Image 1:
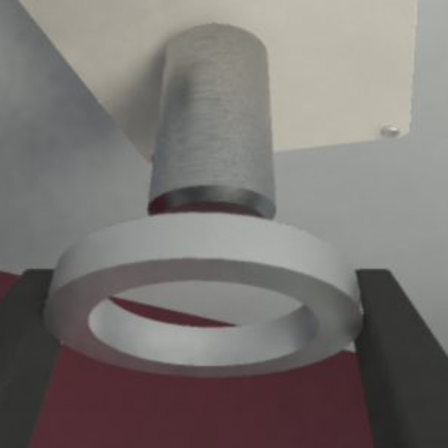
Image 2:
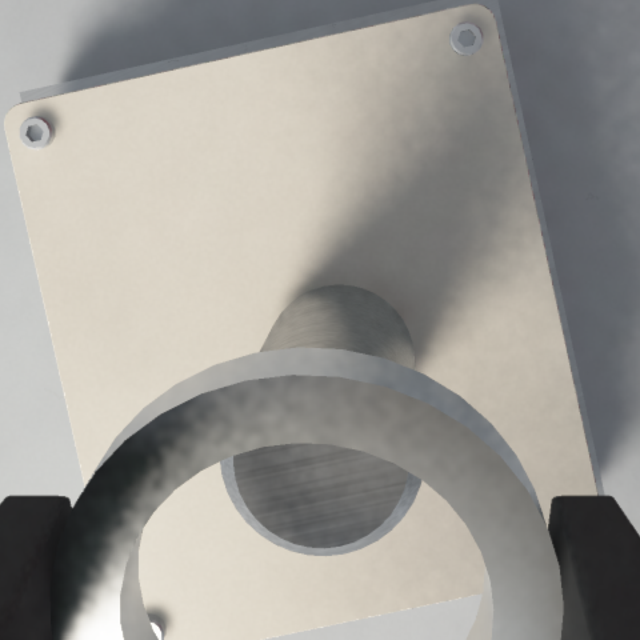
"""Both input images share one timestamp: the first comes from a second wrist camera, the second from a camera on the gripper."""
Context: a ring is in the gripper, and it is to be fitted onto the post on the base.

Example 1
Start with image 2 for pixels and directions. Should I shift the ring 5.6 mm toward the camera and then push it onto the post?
Not yet. Tilt the ring's tail end 2.1° left and 7.5° toward the camera, pivoting on its leading end. Then make that move, and slide it straight on.
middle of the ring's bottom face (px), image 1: (207, 288)
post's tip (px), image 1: (211, 223)
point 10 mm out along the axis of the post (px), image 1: (210, 280)
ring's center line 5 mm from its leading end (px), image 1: (205, 321)
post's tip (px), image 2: (320, 461)
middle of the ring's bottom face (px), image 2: (311, 571)
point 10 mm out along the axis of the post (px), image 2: (313, 502)
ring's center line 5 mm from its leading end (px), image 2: (307, 608)
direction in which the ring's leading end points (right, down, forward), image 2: [0.00, -0.15, 0.99]
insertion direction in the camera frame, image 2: [0.01, -0.02, 1.00]
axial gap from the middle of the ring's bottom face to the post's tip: 12.7 mm
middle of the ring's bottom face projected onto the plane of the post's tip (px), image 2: (321, 510)
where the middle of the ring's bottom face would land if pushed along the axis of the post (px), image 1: (209, 211)
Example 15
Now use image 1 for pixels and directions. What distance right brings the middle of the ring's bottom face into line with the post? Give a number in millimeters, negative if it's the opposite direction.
0.4
